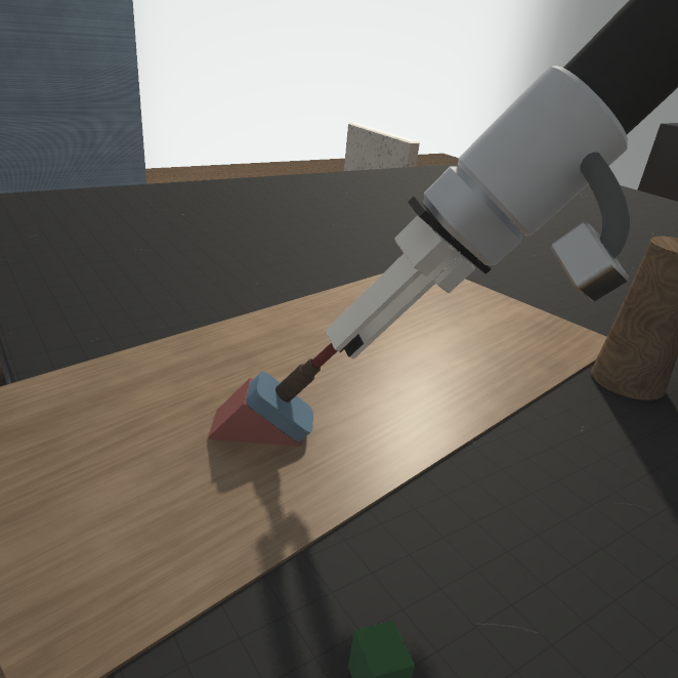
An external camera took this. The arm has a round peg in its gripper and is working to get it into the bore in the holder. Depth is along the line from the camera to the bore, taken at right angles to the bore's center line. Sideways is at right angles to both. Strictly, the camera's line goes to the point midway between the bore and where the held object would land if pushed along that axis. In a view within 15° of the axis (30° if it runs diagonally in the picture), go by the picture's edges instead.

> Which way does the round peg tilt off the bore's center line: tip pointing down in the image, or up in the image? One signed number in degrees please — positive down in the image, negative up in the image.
0
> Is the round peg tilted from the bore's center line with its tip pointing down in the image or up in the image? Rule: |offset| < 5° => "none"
none
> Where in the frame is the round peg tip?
[315, 364]
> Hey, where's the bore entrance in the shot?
[315, 364]
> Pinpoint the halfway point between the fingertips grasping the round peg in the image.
[339, 344]
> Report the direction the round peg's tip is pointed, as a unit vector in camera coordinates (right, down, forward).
[-0.68, 0.62, 0.39]
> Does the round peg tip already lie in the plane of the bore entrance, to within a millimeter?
yes
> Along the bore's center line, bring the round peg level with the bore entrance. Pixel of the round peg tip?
[315, 364]
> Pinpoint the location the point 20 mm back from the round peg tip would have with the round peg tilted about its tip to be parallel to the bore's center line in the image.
[332, 348]
